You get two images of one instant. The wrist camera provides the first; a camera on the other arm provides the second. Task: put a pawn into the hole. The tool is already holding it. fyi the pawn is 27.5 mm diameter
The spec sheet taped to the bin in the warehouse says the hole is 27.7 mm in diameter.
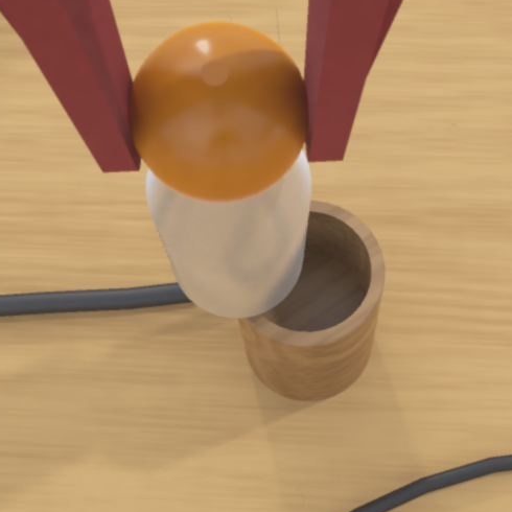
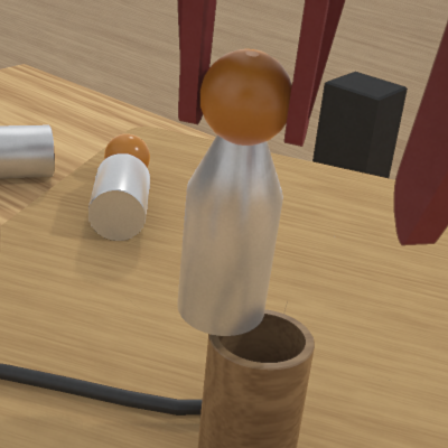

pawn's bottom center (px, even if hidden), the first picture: (237, 254)
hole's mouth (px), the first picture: (306, 269)
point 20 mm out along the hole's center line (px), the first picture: (306, 232)
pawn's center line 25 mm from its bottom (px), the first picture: (232, 217)
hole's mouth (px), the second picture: (262, 336)
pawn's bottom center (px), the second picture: (221, 308)
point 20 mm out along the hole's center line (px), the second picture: (269, 282)
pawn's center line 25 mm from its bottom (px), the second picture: (229, 243)
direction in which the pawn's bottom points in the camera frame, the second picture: [-0.12, 0.77, 0.62]
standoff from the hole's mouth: 6 mm
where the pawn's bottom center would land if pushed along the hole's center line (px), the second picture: (219, 324)
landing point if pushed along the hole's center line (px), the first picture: (239, 264)

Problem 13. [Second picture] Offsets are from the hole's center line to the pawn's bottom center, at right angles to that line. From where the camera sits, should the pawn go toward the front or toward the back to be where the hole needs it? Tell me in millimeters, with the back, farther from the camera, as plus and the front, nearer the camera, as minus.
-4 mm

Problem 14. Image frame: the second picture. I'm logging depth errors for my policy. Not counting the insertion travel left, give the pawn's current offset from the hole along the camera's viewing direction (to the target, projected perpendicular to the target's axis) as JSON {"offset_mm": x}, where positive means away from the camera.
{"offset_mm": 4}

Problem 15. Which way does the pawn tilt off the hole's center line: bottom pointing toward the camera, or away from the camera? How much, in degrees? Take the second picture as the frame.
away, 6.9 degrees

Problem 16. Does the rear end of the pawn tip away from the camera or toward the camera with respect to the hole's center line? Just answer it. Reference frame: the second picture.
toward

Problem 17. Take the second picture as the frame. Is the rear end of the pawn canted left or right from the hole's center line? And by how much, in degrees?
right, 1.1 degrees
